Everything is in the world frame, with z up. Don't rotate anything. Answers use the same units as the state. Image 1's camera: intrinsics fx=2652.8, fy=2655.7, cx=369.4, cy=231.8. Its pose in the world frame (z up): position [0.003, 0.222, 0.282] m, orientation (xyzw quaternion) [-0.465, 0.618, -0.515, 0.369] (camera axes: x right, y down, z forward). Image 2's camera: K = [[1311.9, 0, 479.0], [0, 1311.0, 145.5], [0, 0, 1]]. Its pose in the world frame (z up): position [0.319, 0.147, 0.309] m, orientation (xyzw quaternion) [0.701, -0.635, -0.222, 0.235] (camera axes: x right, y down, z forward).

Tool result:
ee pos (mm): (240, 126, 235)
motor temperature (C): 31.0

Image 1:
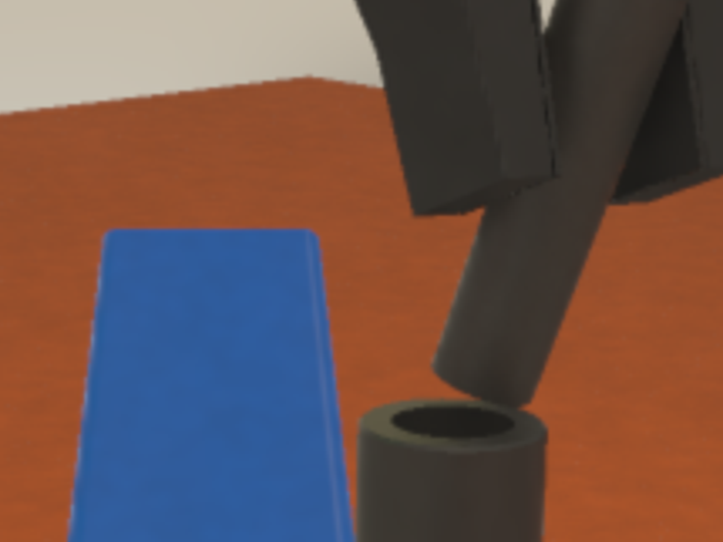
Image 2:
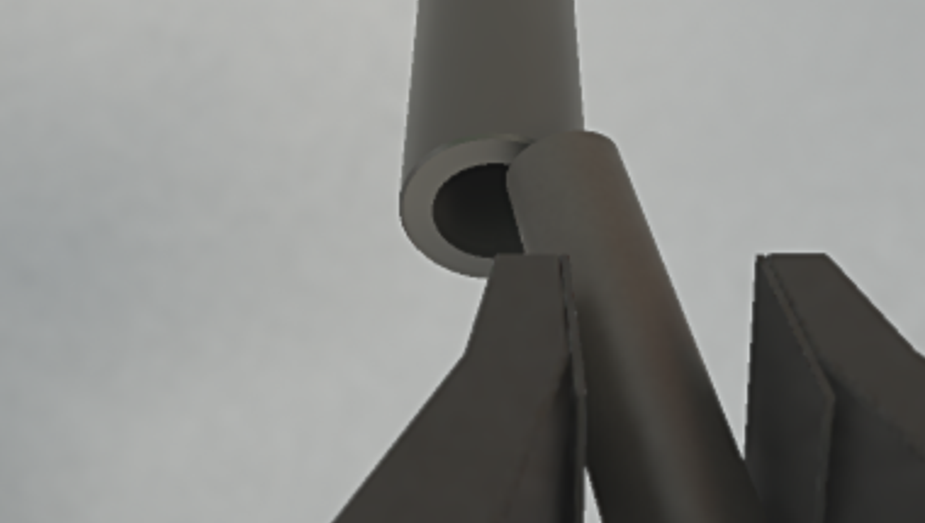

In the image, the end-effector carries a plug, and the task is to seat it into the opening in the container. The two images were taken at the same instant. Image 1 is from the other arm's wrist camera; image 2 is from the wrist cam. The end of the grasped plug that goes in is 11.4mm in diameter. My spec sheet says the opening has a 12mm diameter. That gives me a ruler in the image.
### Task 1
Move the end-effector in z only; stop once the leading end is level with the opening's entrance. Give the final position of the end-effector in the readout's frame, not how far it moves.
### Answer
(240, 126, 233)
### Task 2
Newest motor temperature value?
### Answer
31.0 C
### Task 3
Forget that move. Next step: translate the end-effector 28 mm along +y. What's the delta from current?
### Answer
(0, 28, 0)
